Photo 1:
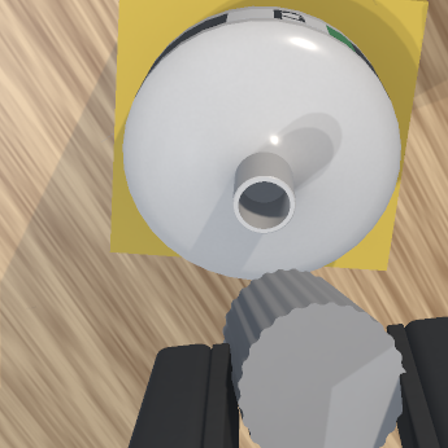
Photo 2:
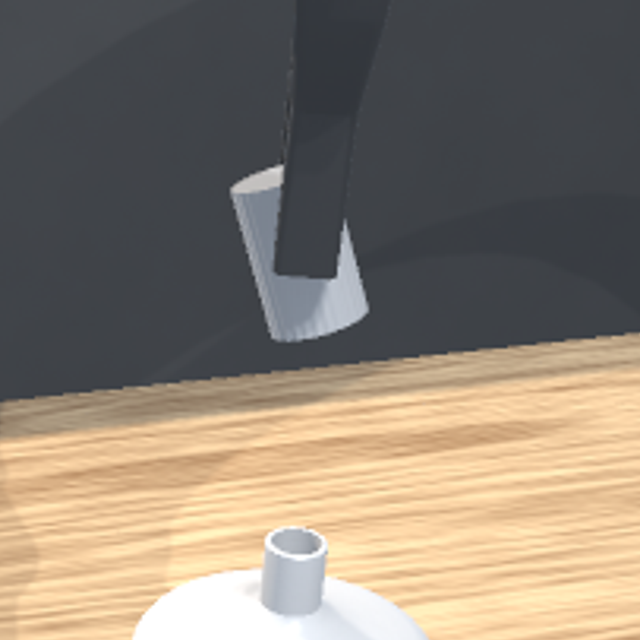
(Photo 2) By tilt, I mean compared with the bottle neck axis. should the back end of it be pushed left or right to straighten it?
right
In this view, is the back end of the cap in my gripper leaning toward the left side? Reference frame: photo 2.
Yes
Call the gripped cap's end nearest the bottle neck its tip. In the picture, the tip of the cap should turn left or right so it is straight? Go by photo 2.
left
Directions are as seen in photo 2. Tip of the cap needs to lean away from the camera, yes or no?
Yes
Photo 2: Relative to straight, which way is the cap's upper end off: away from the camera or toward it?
Its upper end is off away from the camera.
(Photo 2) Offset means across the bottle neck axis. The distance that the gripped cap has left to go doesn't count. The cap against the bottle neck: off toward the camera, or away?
away
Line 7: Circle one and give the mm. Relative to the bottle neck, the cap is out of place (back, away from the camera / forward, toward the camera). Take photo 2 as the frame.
Back, away from the camera, 3 mm
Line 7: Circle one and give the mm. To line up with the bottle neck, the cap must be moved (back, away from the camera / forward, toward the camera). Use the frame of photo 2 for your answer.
Forward, toward the camera, 3 mm
